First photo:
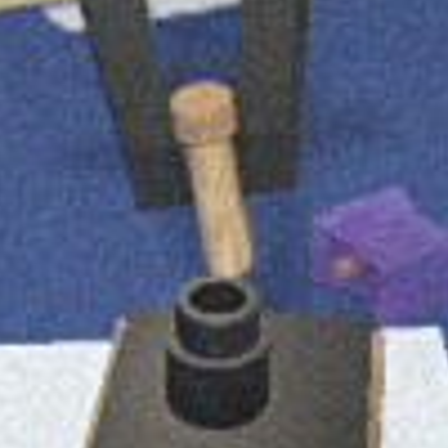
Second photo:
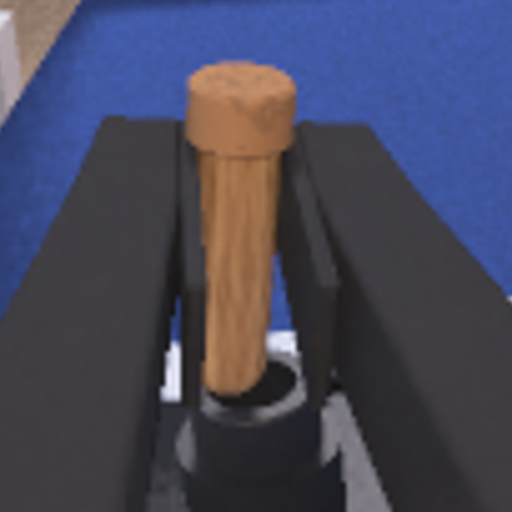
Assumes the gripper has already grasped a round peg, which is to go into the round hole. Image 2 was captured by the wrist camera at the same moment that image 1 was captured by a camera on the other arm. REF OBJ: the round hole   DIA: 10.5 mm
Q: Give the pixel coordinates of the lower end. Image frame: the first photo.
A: [232, 275]

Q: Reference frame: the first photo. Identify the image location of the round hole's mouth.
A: [217, 298]

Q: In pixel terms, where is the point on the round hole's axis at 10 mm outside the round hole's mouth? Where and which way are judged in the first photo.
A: [217, 251]

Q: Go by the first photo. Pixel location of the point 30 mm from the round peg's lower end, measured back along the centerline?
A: [206, 131]

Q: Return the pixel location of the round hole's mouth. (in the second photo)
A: [251, 382]

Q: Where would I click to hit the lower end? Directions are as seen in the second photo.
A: [225, 386]

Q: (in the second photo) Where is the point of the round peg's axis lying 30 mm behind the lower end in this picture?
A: [239, 142]

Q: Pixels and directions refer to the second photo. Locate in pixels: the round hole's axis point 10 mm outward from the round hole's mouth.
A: [242, 310]

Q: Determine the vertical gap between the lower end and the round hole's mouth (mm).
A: 2.4 mm

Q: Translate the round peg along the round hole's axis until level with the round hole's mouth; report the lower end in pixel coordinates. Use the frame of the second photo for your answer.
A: [228, 403]

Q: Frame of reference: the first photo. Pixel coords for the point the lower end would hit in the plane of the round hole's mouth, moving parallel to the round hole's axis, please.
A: [232, 286]

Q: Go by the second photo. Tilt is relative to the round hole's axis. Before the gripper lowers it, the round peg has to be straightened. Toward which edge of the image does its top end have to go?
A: Left

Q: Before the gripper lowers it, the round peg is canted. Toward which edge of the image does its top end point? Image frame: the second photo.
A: Right

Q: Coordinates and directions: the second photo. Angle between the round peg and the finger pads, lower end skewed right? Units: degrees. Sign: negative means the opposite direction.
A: 0

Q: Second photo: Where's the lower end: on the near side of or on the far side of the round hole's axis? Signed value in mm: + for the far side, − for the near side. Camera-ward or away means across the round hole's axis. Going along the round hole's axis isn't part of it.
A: -3.5

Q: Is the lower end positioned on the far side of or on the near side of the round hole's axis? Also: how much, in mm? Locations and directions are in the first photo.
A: far side, 3.7 mm

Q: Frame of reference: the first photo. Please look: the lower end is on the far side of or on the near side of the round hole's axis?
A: far side
